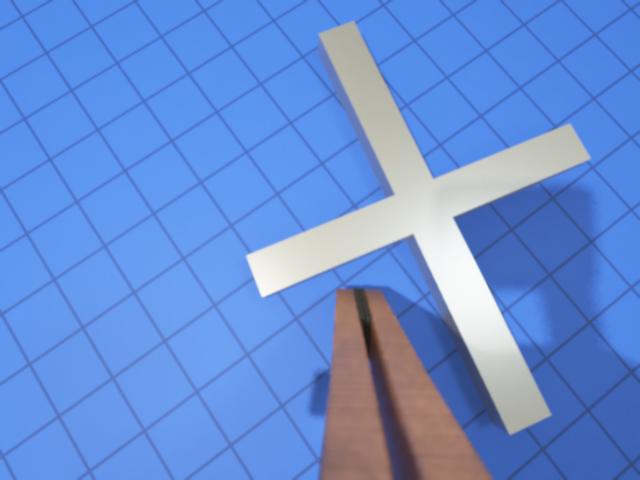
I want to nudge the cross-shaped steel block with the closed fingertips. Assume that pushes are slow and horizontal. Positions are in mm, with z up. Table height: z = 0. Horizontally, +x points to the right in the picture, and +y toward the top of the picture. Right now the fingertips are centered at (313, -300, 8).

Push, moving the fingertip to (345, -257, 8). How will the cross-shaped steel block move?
It slides along with almost no turn.

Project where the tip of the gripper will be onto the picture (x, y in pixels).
(436, 190)

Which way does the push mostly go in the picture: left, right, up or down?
up
